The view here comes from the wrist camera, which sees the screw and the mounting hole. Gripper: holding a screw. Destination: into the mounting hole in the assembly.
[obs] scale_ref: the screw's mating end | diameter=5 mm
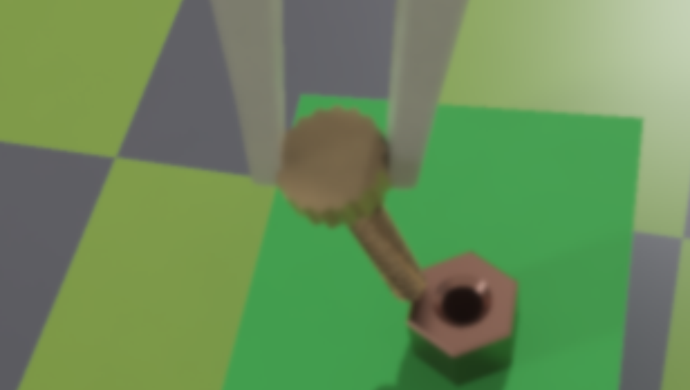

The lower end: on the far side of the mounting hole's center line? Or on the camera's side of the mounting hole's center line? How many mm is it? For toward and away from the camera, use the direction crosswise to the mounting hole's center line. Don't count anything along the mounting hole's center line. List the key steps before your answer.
Lower end at [409, 285], mounting hole at [462, 300]
Gap along the axis ≈ 0.8 mm
Pushed straight in, it lands at [410, 288]
Its miss has a component of 21.3 px away from the camera
Scale that way ≈ 6.65 px/mm
Offset = 21.3 / 6.65 = 3.2 mm
Answer: far side, 3.2 mm
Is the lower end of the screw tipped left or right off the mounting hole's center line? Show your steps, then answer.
Lower end at [409, 285]
30 mm back along its center line: [348, 189]
If it were straight, that would be at [381, 158]
The difference has a component of 37.3 px left
At about 9.24 px/mm, that's 37.3 / 9.24 = 4.0 mm
Its top leans asin(4.0 / 30) = 8° that way, so its lower end points right
Answer: right
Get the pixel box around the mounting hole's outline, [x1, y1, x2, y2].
[440, 281, 483, 320]
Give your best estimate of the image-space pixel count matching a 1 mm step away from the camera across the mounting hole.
6.7
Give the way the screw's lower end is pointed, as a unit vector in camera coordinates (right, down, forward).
[0.28, 0.34, 0.90]
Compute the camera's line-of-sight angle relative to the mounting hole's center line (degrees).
27 degrees
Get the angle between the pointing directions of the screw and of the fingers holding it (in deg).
22 degrees
